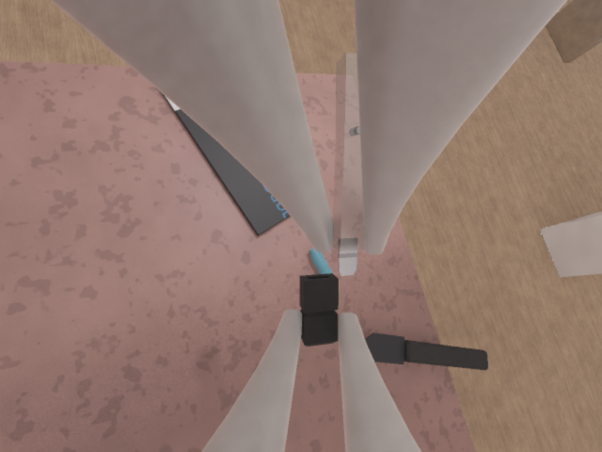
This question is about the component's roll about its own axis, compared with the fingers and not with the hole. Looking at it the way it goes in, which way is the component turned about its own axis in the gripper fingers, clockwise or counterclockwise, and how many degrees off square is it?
28° counterclockwise
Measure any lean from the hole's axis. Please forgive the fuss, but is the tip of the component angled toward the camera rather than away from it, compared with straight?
No
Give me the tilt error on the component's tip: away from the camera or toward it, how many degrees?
Away from the camera, 3°
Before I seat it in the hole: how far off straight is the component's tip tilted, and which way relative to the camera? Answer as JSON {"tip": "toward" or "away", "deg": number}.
{"tip": "away", "deg": 3}
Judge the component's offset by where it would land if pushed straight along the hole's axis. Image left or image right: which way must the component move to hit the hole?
Image left
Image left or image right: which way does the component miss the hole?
Image right
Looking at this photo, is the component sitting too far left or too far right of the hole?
It's sitting too far right.
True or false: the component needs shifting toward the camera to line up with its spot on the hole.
True
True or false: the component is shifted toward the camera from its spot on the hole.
False
